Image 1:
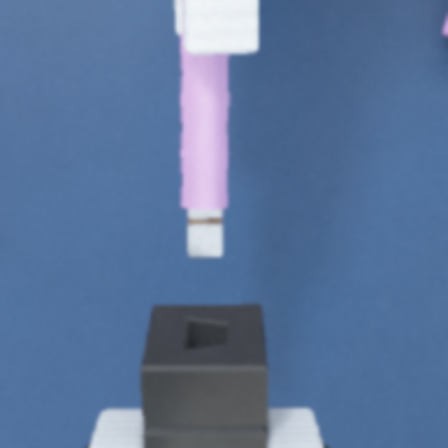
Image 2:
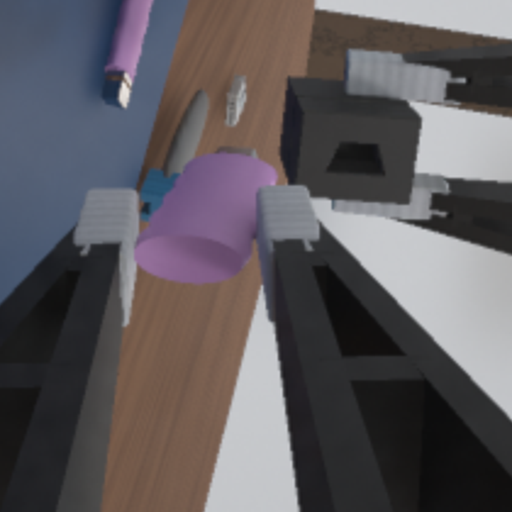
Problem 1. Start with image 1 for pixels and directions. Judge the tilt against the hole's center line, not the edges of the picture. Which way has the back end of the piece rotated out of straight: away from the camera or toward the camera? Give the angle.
Away from the camera, 11°
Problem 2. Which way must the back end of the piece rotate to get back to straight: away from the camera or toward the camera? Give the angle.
Toward the camera, 11°
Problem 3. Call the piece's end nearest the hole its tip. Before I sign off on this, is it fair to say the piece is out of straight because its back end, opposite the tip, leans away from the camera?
Yes
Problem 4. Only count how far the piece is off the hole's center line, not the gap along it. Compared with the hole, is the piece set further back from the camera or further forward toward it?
Further back
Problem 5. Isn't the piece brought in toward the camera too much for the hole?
No
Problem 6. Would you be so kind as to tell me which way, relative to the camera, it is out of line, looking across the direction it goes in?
Away from the camera
